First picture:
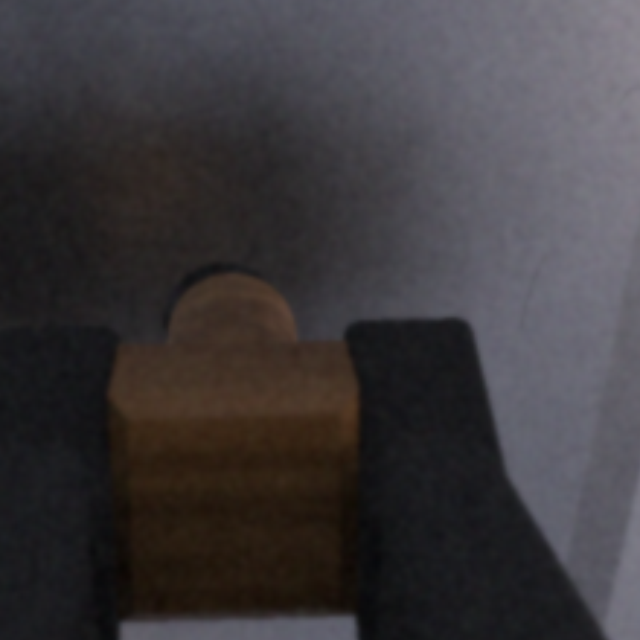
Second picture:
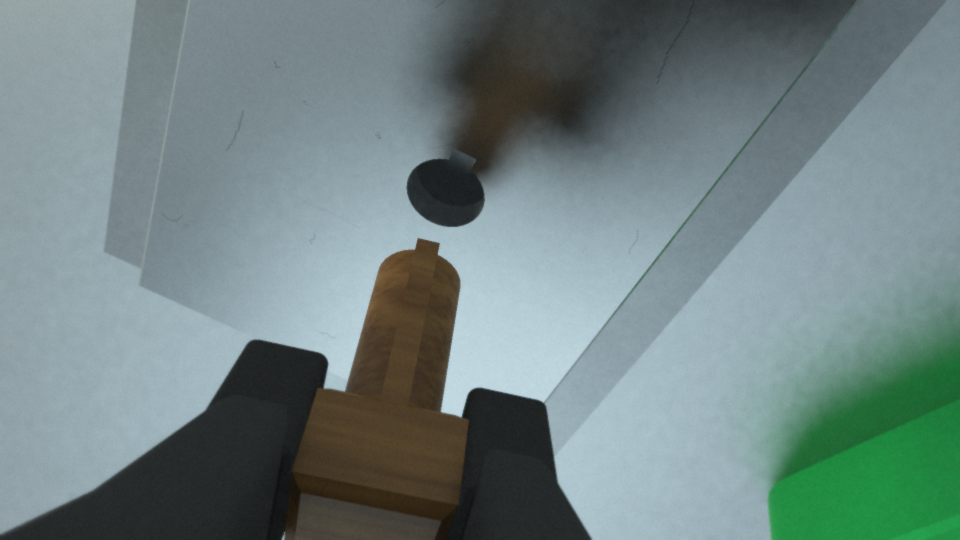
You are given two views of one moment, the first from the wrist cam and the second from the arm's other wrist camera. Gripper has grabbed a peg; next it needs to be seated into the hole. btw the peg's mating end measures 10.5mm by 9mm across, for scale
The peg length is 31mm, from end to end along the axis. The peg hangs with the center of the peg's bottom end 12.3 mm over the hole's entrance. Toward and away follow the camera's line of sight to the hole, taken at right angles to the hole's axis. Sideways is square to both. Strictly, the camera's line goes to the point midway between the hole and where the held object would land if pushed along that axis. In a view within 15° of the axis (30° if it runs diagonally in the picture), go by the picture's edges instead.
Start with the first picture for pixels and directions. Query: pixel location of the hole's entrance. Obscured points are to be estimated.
(221, 318)

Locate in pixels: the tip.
(232, 333)

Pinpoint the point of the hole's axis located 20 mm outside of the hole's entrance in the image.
(260, 412)

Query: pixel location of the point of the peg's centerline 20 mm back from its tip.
(234, 436)

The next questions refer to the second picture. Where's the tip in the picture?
(419, 279)

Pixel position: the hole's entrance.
(445, 193)

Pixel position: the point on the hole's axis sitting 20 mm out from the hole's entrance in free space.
(396, 303)

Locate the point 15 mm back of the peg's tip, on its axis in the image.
(396, 387)

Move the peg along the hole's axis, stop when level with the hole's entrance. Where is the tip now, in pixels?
(446, 215)

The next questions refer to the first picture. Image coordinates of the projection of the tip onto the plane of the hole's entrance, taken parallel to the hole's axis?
(211, 283)

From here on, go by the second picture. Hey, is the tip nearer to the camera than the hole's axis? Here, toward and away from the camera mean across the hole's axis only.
no

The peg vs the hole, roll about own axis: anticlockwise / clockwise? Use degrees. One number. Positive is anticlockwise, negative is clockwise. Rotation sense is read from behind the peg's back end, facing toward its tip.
+10

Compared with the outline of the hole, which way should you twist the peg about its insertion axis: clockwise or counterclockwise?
Twist it clockwise.

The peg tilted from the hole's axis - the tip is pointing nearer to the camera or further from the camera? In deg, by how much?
1° nearer

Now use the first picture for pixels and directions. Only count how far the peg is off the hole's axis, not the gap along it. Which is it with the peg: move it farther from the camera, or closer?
Move it farther from the camera, 3.1 mm.

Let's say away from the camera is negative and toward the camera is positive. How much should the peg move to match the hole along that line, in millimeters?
-3.1 mm
